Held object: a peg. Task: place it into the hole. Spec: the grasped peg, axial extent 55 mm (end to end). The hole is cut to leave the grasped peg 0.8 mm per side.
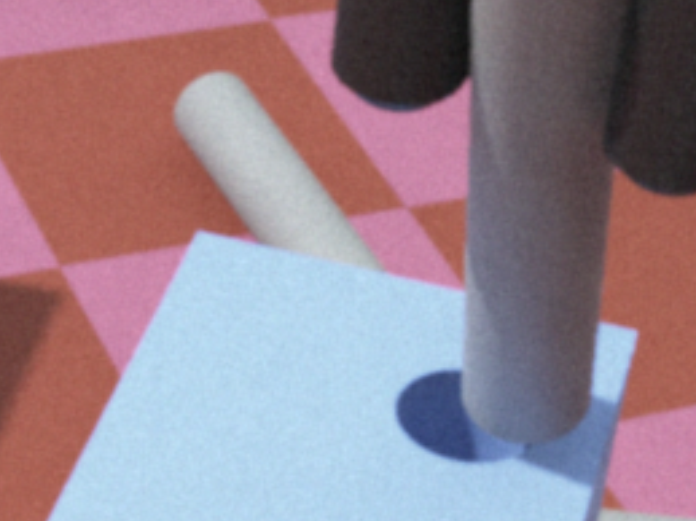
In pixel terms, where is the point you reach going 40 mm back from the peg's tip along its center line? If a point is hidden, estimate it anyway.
(547, 72)

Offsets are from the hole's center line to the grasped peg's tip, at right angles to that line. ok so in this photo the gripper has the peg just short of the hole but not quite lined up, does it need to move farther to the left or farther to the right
farther to the left

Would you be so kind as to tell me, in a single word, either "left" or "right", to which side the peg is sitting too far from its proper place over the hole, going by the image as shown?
right

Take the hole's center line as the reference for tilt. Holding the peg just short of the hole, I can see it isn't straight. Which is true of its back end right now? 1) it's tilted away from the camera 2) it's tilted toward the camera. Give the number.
2

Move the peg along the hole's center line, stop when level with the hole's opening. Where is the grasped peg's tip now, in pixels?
(521, 422)

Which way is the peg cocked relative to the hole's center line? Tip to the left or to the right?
Right

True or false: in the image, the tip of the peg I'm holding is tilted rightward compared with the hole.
True

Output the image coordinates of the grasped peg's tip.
(526, 394)

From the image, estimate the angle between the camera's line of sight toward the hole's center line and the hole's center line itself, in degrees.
51°

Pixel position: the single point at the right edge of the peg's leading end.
(582, 402)

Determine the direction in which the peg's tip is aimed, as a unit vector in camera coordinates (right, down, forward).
[0.02, 0.54, 0.84]

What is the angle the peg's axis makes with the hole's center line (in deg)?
19°
